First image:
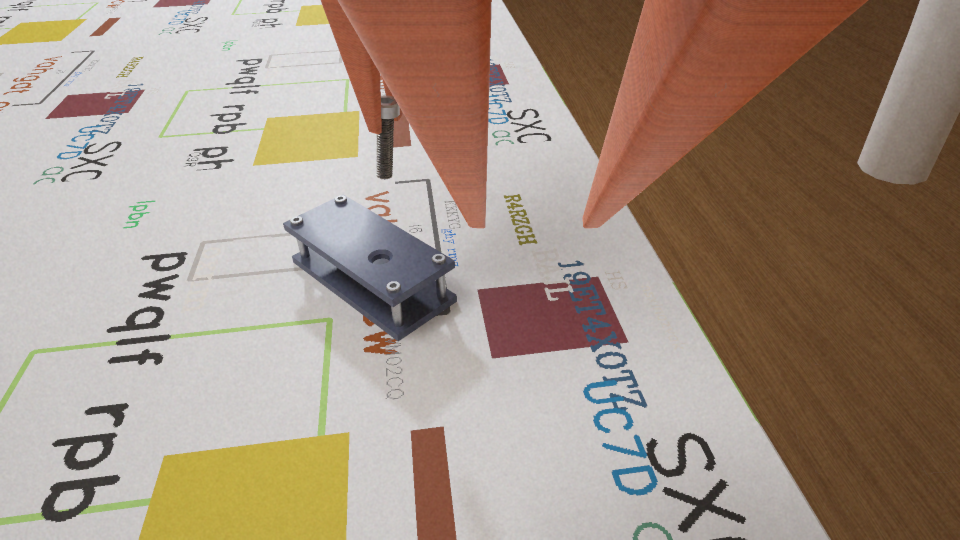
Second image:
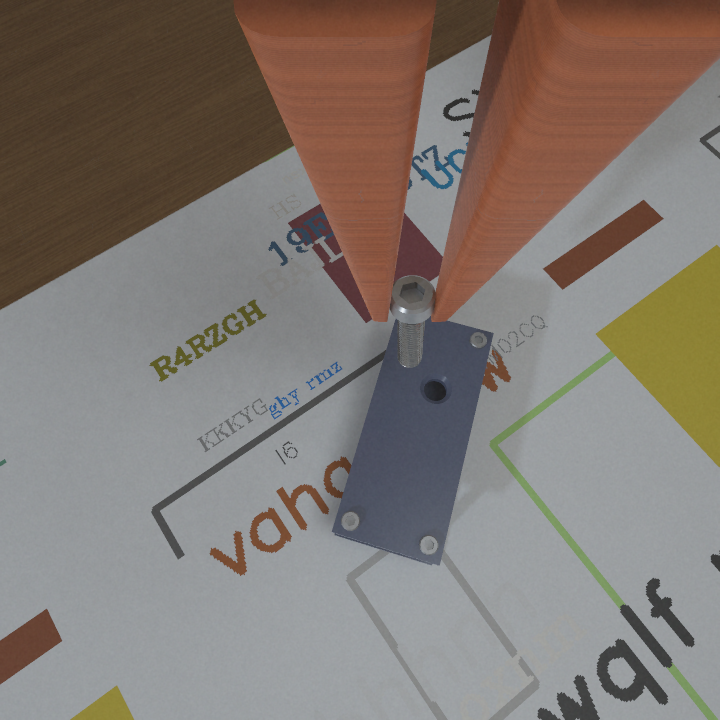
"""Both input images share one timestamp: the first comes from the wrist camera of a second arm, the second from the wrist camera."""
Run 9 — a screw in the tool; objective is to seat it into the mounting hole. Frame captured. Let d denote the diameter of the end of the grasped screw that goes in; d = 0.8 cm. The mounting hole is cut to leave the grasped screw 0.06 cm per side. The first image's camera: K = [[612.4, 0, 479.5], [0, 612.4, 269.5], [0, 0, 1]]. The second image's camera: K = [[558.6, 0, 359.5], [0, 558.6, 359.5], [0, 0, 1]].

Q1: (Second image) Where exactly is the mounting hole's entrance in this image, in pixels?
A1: [436, 388]
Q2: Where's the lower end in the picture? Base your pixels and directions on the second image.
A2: [409, 357]
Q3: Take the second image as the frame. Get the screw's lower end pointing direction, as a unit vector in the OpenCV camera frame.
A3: [0.06, 0.45, 0.89]
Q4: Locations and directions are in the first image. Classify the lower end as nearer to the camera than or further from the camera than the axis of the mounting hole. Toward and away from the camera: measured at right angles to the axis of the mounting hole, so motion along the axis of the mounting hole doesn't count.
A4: Further
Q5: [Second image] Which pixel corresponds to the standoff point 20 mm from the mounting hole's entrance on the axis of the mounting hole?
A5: [443, 372]
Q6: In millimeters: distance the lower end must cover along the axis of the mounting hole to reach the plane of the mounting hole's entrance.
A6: 39 mm
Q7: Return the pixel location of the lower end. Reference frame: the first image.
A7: [384, 175]
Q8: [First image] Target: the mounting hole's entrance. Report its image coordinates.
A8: [380, 256]
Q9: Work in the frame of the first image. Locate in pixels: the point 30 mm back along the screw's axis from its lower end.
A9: [385, 117]
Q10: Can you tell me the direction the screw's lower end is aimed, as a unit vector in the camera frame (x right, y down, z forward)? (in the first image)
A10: [-0.11, 0.78, 0.62]
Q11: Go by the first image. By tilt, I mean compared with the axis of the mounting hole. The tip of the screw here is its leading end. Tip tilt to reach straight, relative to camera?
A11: 1.6° toward the camera.
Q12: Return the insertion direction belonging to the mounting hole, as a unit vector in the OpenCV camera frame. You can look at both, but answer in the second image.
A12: [0.00, 0.34, 0.94]
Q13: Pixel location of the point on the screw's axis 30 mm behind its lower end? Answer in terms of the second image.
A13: [411, 308]
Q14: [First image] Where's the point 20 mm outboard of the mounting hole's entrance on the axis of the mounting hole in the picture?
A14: [375, 223]
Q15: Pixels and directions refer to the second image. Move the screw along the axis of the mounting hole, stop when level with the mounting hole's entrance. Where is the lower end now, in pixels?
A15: [401, 392]
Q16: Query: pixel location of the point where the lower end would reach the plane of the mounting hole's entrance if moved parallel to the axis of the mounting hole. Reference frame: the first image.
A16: [393, 241]
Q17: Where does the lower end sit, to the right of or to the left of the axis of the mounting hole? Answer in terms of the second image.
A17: Left
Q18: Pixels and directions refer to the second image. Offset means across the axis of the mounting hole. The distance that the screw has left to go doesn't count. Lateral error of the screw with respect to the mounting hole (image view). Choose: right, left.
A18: Left
